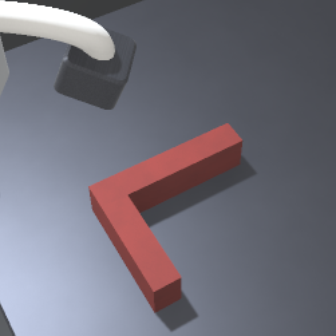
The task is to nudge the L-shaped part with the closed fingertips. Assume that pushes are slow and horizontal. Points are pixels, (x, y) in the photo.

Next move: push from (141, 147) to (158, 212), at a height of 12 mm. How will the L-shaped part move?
It slides along with almost no turn.
